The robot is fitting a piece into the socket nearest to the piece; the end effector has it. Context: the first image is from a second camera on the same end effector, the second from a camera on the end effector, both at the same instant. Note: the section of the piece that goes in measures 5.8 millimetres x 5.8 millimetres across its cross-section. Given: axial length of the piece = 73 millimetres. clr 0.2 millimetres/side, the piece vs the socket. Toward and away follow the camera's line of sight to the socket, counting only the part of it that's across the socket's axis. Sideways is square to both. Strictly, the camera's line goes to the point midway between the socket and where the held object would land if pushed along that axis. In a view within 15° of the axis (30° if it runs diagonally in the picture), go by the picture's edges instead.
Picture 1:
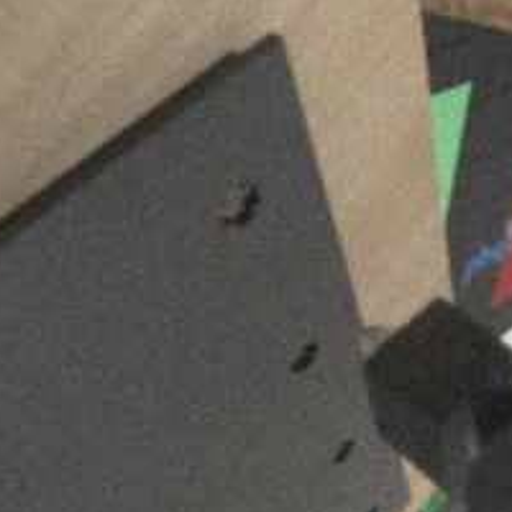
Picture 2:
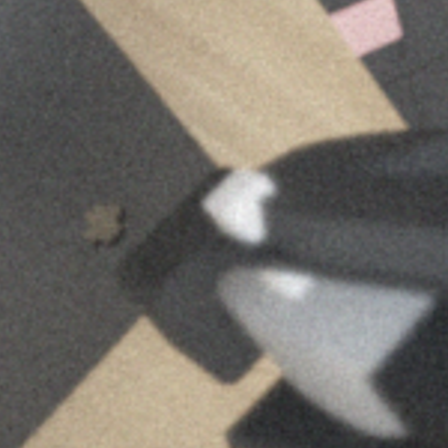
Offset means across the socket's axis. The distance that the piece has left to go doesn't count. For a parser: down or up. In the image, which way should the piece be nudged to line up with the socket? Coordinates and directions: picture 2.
down
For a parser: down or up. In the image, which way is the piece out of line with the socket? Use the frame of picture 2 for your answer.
up
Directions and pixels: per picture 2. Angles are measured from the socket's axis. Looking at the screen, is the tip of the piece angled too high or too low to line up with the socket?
Too low
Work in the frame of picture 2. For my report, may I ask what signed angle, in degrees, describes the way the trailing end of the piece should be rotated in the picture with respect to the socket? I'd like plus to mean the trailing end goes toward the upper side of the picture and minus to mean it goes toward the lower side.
-2°
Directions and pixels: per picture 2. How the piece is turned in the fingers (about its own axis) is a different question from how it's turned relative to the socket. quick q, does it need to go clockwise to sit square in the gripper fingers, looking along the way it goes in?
yes
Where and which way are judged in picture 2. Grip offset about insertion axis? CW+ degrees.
-30°
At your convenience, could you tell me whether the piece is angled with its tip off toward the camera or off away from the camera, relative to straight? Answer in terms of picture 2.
Away
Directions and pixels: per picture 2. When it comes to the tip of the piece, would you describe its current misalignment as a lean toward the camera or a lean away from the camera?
Away
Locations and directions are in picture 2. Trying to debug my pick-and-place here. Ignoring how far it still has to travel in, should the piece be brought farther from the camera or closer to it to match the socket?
Farther
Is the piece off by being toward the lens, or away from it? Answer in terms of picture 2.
Toward the lens, 5 mm.
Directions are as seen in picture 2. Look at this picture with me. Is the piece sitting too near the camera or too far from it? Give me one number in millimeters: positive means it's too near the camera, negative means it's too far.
+5 mm
